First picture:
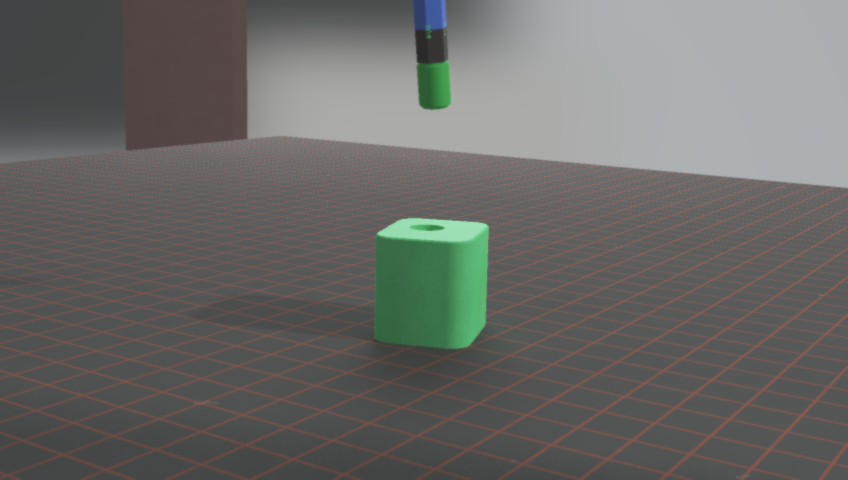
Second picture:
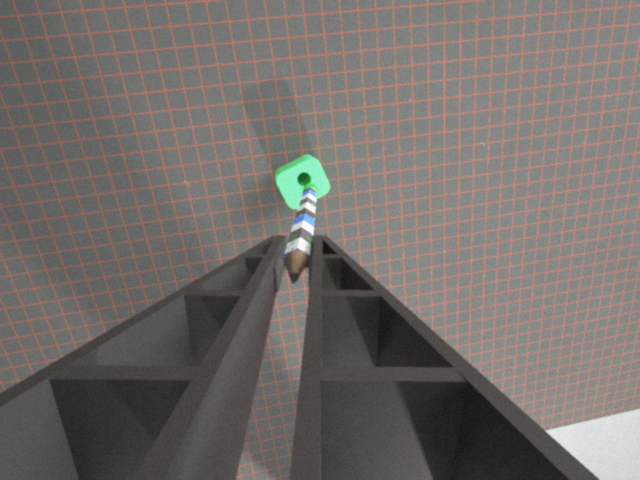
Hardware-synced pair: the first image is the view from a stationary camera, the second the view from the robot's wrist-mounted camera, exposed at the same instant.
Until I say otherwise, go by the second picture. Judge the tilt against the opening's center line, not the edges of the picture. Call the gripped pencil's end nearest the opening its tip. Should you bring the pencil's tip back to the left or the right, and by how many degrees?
The left, 9°

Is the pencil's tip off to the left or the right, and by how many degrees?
The right, 9°

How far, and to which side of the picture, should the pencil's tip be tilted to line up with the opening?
9° to the left

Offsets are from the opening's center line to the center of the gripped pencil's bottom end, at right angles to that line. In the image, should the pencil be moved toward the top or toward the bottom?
Top

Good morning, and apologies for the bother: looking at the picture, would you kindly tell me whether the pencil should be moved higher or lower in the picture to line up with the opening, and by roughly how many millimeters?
Higher, by 2.0 mm
